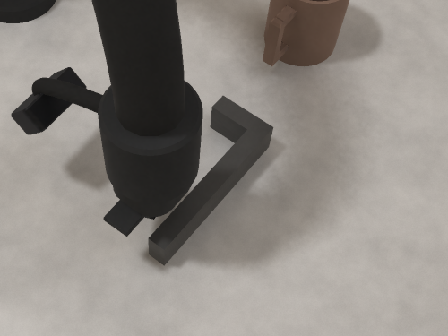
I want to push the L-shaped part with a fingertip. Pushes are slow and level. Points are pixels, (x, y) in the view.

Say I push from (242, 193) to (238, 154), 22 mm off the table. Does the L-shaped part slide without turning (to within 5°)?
No.
